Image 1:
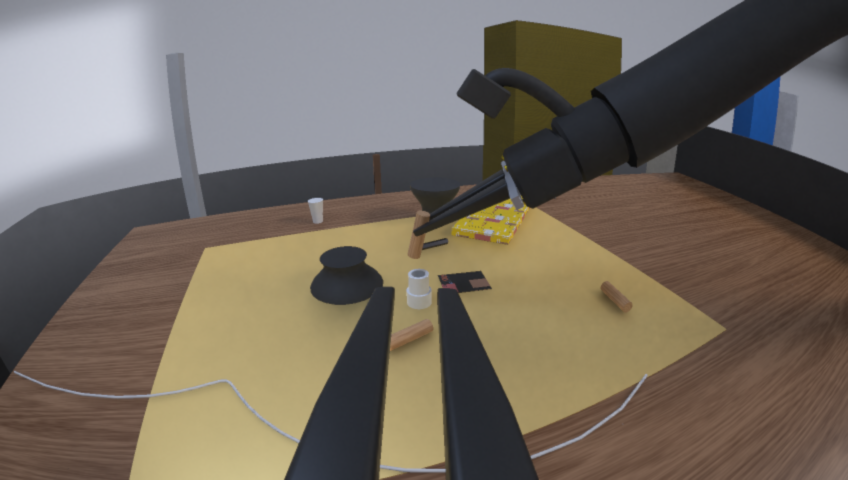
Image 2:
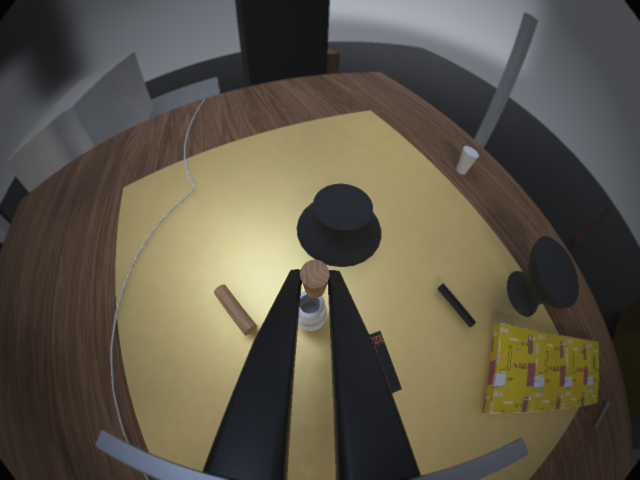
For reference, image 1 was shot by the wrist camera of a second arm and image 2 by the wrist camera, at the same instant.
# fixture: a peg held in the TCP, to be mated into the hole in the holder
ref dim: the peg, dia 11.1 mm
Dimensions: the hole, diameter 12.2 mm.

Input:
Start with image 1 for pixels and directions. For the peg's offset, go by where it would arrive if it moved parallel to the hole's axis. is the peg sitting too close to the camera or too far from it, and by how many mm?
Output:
too far from the camera, 3.5 mm
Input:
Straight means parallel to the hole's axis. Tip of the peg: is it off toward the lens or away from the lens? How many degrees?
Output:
Away from the lens, 3°
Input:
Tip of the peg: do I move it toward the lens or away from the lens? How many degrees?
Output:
Toward the lens, 3°
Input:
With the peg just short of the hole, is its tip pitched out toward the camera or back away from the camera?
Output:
Back away from the camera
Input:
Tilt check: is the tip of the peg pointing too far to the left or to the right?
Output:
left
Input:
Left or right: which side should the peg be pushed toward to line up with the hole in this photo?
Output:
right
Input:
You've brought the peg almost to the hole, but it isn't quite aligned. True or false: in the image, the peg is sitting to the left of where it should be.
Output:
True
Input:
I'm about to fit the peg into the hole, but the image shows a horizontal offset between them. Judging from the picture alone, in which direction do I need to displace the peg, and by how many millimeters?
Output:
Right, 3.6 mm.
